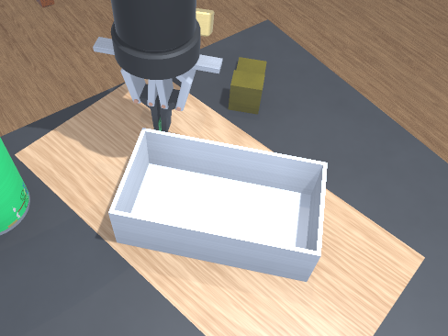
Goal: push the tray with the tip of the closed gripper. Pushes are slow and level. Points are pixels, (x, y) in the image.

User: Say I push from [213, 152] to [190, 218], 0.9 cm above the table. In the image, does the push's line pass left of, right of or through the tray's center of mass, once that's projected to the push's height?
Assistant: Left of it

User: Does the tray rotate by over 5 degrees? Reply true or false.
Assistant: true
